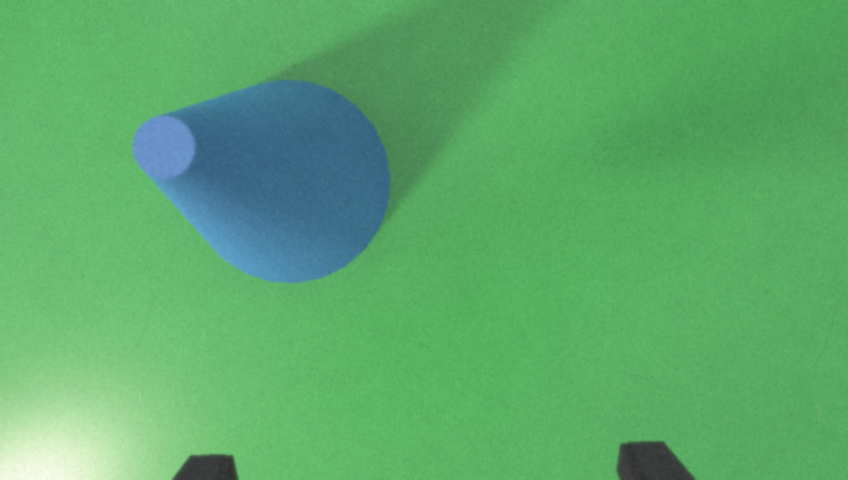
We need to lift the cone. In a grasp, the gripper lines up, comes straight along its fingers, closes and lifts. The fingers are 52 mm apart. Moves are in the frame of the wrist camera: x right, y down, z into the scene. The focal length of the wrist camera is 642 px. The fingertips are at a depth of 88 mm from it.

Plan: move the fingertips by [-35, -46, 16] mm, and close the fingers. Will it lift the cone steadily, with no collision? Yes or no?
Yes

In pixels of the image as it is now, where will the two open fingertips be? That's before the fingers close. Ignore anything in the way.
[46, 145] and [369, 136]
